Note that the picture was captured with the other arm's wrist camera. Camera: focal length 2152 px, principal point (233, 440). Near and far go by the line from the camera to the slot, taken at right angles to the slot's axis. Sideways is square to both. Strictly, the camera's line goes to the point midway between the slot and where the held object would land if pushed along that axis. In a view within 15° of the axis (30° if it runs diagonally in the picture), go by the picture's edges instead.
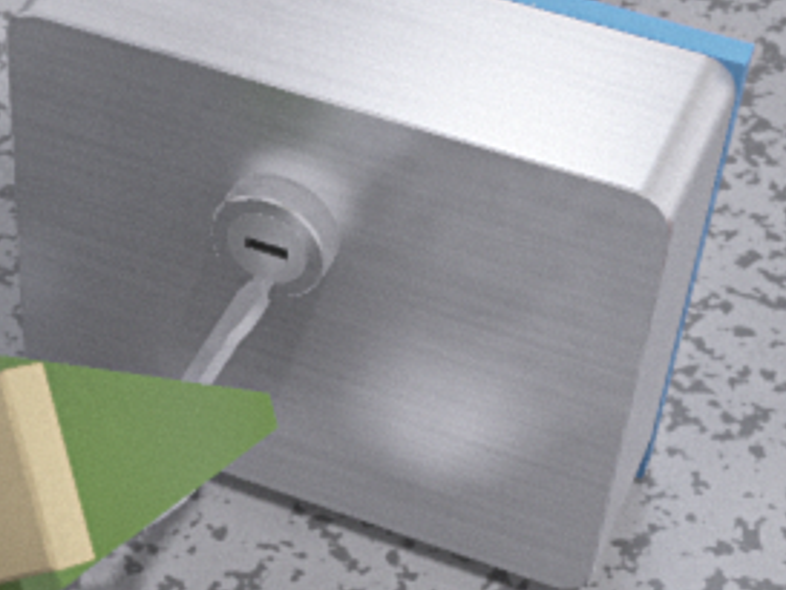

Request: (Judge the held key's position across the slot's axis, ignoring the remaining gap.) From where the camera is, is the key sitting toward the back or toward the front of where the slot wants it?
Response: back
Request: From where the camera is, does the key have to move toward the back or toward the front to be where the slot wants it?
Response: front
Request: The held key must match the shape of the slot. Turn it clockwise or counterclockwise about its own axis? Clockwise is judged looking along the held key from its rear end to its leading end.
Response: clockwise
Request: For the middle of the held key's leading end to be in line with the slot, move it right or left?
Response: left
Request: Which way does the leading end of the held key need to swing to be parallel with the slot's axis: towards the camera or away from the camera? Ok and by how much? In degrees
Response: away, 1 degree
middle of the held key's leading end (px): (266, 277)
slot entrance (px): (266, 248)
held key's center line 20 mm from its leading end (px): (208, 368)
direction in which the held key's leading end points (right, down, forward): [0.41, -0.67, 0.62]
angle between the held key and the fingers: 33 degrees
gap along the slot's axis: 0 mm
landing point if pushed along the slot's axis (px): (267, 276)
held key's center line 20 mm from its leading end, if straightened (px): (208, 366)
